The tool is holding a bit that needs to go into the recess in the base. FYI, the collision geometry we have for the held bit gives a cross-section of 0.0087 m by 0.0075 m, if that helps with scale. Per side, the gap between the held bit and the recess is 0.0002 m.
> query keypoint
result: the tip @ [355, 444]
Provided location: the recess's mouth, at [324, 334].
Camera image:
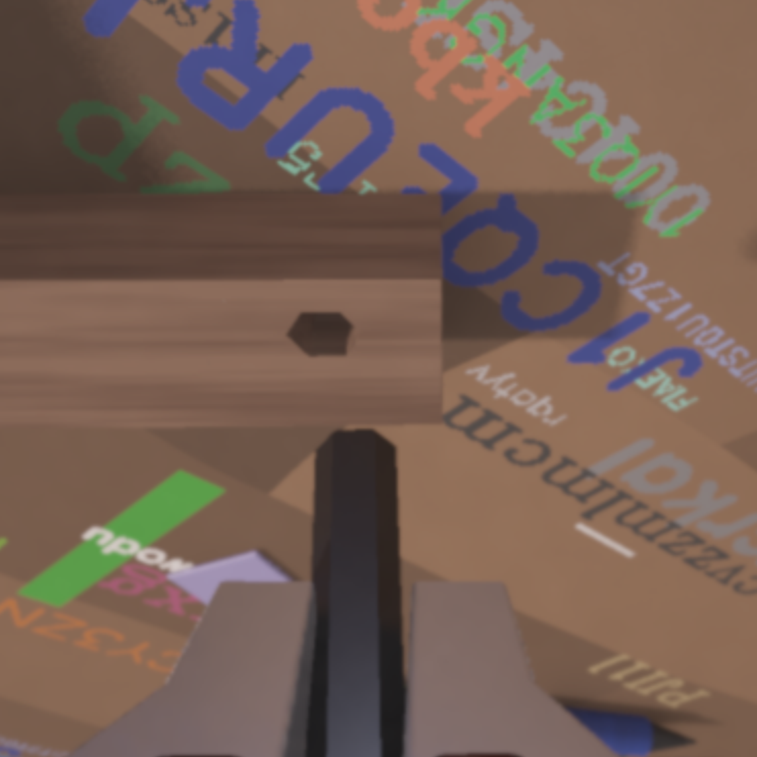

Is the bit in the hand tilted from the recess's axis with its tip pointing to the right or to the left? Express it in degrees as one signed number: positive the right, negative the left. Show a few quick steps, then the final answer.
Tip at [355, 444]
20 mm back along its center line: [356, 634]
If it were straight, that would be at [339, 626]
The difference has a component of 18.4 px to the right
At about 10.95 px/mm, that's 18.4 / 10.95 = 1.7 mm
Its tail end leans asin(1.7 / 20) = 5° that way, so its tip points to the left
So: -5
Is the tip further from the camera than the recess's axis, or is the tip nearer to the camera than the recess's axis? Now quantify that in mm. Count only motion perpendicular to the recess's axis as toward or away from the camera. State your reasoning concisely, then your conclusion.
Tip at [355, 444], recess at [324, 334]
Gap along the axis ≈ 16.5 mm
Pushed straight in, it lands at [366, 330]
Its miss has a component of 8.5 px nearer to the camera
Scale that way ≈ 5.57 px/mm
Offset = 8.5 / 5.57 = 1.5 mm
So: Nearer, 1.5 mm
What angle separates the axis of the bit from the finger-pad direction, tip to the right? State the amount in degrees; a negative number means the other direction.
-5
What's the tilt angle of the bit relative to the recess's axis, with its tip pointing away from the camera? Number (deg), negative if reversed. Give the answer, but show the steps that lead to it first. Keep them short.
If it were straight, the bit would be seen about 55° from end-on
It's seen about 60° from end-on
Its tail end leans 60 - 55 = 5° further from the camera, so its tip points nearer to the camera
So: -5
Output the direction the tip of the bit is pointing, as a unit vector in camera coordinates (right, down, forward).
[-0.10, -0.77, 0.64]
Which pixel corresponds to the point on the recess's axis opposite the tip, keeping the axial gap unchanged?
[308, 448]
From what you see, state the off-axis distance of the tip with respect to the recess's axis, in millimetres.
5.2 mm
